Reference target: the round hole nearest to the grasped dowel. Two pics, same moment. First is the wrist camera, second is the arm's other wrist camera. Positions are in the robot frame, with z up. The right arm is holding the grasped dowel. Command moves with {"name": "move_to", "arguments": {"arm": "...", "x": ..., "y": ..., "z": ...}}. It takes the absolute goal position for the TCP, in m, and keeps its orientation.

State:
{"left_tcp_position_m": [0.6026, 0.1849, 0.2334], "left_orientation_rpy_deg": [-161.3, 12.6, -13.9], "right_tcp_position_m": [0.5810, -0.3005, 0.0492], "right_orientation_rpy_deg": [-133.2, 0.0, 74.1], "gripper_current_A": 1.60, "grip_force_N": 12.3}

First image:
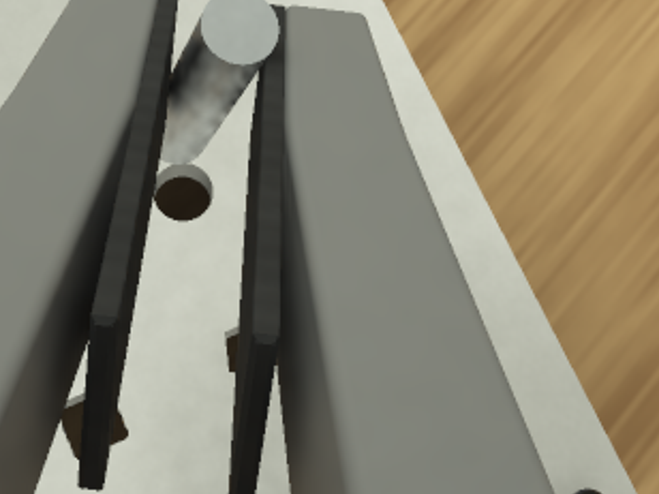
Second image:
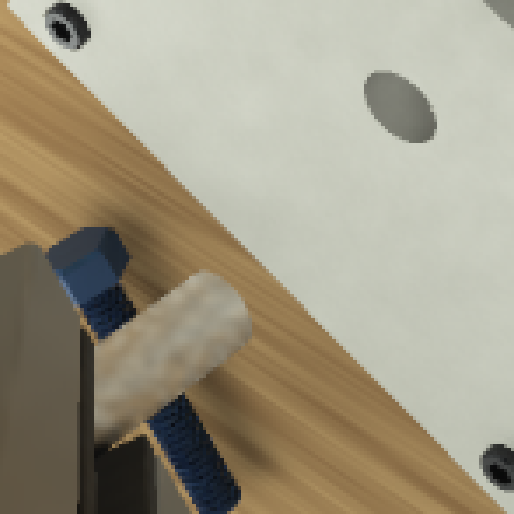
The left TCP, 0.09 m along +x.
{"name": "move_to", "arguments": {"arm": "left", "x": 0.6926, "y": 0.1849, "z": 0.2334}}
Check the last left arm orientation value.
[-161.3, 12.6, -13.9]
